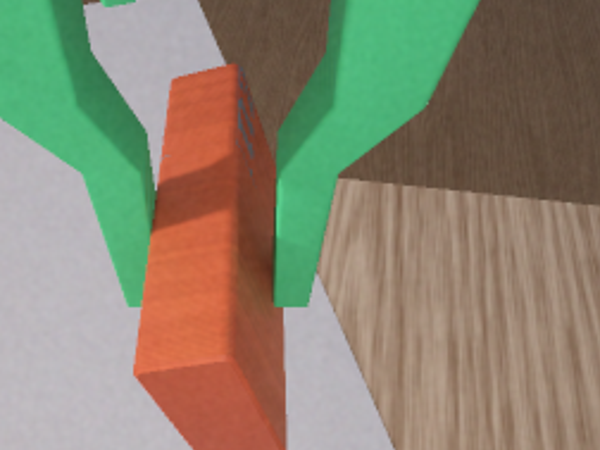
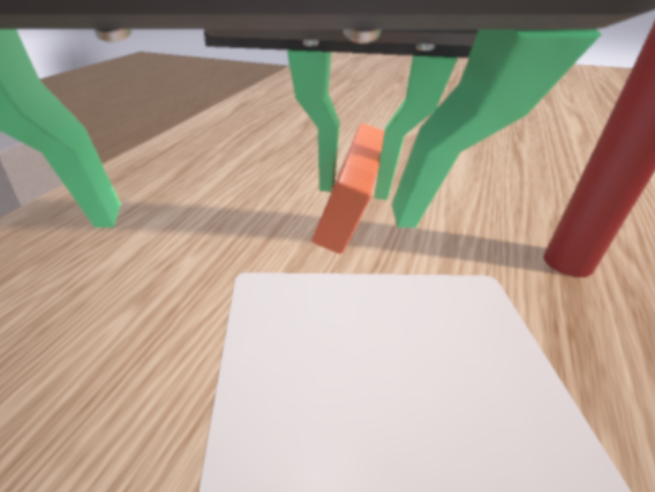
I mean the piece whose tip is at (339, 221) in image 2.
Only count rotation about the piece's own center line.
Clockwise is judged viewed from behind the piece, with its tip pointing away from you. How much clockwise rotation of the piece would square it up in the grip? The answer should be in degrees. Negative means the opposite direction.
16
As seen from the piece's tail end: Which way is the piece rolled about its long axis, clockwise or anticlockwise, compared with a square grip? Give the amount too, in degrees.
16° anticlockwise
